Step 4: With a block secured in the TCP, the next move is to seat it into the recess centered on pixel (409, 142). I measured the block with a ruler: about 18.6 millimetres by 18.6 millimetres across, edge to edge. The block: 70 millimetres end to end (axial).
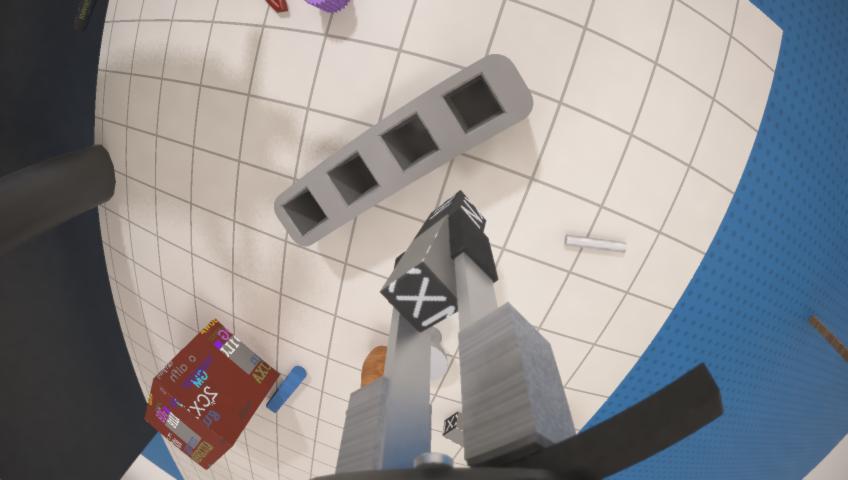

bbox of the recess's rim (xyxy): [380, 113, 439, 171]
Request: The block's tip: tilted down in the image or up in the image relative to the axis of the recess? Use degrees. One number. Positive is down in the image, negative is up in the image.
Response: -3
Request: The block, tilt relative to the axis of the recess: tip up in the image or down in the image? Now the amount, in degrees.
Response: up, 3 degrees
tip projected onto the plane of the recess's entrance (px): (459, 211)
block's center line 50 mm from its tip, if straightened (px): (448, 263)
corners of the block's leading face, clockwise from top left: (432, 212), (460, 191), (484, 219), (456, 239)
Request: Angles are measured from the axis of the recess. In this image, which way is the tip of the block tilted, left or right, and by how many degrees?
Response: Right, 5 degrees
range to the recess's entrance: 16.8 cm
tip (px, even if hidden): (458, 216)
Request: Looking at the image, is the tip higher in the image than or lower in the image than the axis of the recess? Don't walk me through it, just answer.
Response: lower
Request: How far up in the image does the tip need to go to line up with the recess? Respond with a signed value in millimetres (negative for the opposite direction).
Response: 32.6
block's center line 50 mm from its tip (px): (435, 268)
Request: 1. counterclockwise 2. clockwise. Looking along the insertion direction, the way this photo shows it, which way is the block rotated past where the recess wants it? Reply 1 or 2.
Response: 1
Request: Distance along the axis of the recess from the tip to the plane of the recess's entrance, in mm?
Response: Can't tell exactly when looking along the axis: probably 4 to 22 mm. A side view would help.
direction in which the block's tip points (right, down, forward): [0.24, -0.42, 0.88]
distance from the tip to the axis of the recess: 40.7 mm
